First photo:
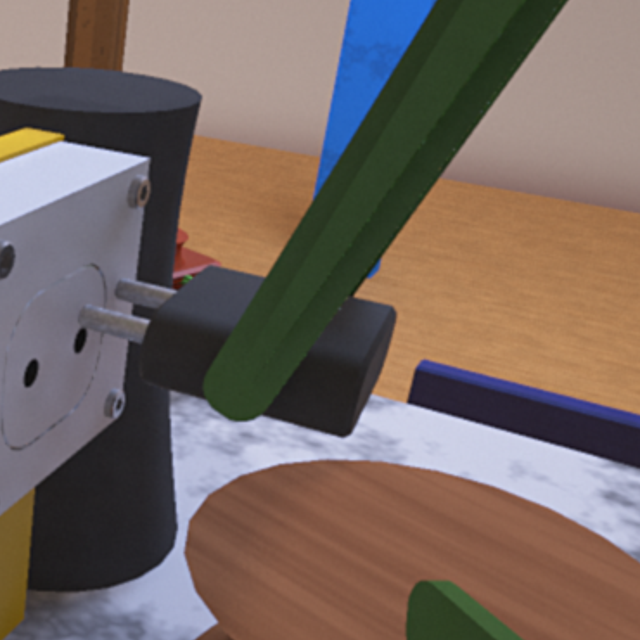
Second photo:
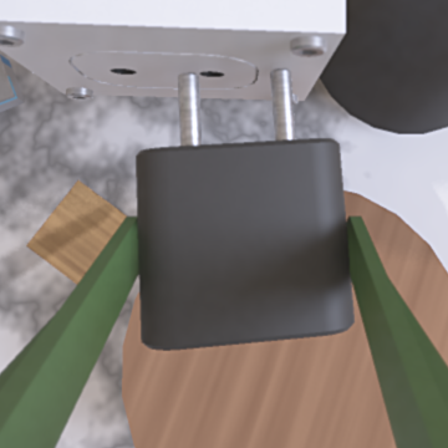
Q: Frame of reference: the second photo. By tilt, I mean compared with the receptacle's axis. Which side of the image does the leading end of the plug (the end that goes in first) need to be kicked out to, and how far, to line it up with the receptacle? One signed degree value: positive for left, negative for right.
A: -4.9°
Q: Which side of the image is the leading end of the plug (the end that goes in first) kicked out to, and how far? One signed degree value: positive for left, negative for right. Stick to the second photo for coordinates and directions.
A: 4.9°
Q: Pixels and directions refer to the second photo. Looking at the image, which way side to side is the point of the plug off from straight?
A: Left
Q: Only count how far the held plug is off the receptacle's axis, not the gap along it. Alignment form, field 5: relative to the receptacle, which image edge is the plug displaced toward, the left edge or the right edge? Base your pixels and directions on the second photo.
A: Right edge
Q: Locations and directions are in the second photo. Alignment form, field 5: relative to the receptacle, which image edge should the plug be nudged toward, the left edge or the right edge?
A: Left edge
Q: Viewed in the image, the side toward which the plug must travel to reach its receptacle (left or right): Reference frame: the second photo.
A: Left
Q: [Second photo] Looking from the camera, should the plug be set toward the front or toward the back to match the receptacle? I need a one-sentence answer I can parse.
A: It should be set toward the back.
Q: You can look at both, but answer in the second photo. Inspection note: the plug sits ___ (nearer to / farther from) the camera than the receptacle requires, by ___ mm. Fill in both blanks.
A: Nearer to, 7.8 mm
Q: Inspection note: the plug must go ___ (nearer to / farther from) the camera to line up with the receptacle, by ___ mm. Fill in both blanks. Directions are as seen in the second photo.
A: Farther from, 7.8 mm
